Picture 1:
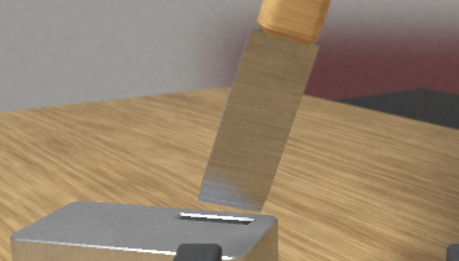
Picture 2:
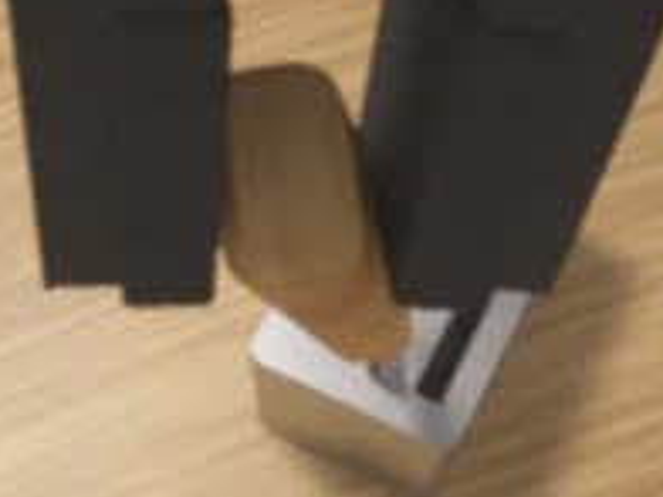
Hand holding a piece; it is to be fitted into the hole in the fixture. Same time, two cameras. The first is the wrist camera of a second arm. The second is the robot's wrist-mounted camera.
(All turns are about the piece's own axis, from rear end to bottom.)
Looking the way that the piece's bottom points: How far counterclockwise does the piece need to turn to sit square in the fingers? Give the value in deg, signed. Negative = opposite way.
-5
